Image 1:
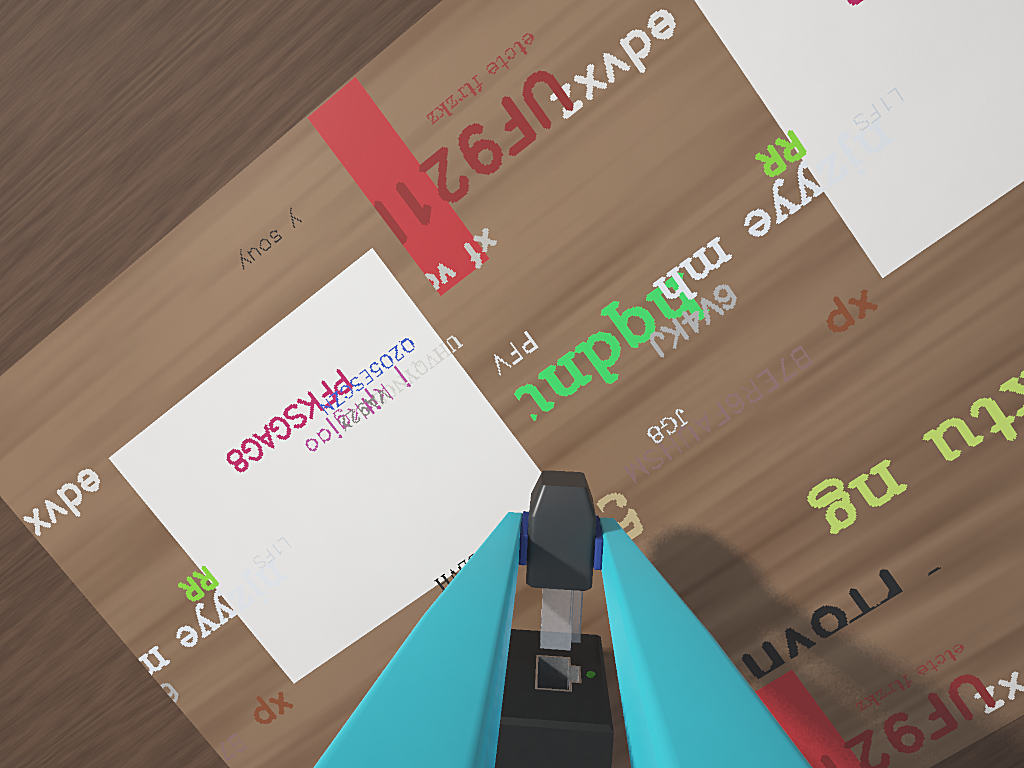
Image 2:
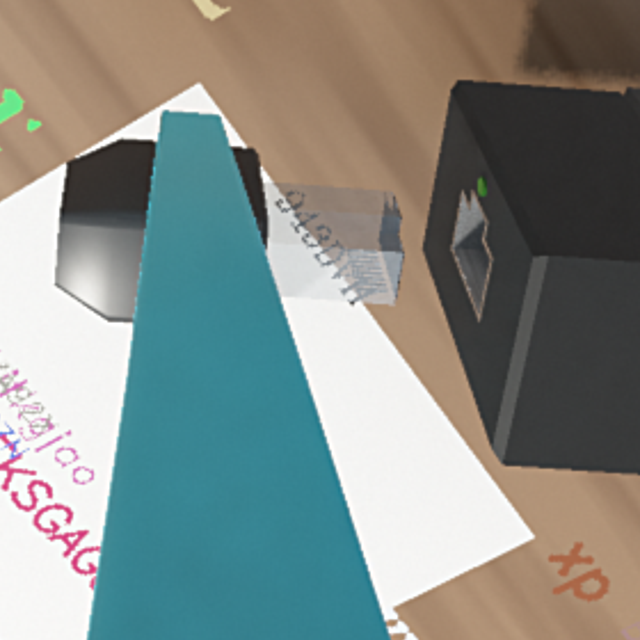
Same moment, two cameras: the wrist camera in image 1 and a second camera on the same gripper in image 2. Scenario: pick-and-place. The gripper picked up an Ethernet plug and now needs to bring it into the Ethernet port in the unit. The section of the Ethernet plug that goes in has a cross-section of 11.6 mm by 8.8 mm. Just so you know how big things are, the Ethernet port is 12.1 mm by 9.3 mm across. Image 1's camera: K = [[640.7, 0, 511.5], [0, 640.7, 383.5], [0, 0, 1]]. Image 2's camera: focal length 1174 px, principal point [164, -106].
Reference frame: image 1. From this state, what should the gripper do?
It's lined up and straight, so guide it straight in.
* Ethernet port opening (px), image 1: [553, 672]
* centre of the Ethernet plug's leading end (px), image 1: [555, 635]
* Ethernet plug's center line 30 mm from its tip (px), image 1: [561, 508]
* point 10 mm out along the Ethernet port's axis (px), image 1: [555, 631]
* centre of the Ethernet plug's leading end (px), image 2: [390, 246]
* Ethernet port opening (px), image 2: [471, 253]
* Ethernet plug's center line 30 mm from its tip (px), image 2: [122, 226]
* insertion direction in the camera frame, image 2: [1.00, 0.08, 0.03]
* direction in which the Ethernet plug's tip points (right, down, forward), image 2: [1.00, 0.08, 0.03]
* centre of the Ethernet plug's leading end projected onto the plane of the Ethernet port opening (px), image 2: [470, 252]
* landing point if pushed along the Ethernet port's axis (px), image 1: [553, 672]
